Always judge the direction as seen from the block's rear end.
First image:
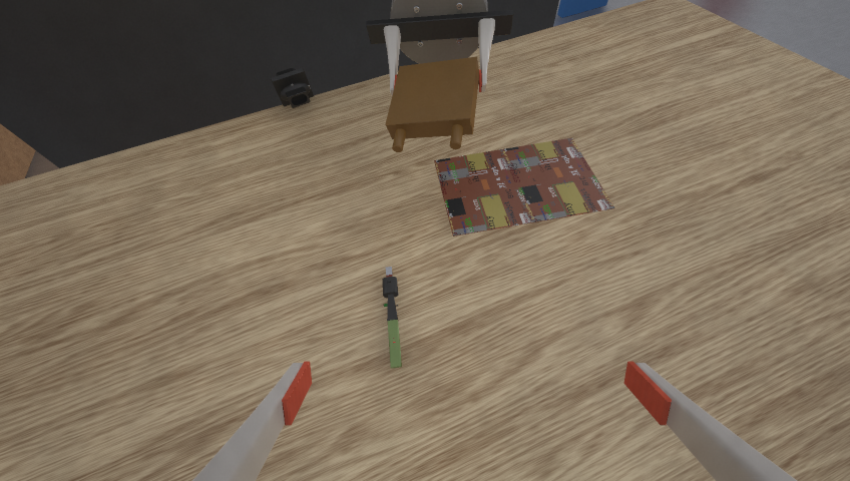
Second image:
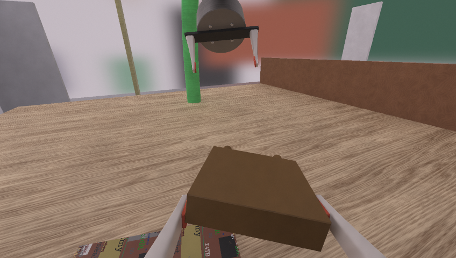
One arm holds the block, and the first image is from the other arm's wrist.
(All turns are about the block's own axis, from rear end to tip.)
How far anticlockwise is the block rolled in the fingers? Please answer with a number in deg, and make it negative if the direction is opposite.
-9
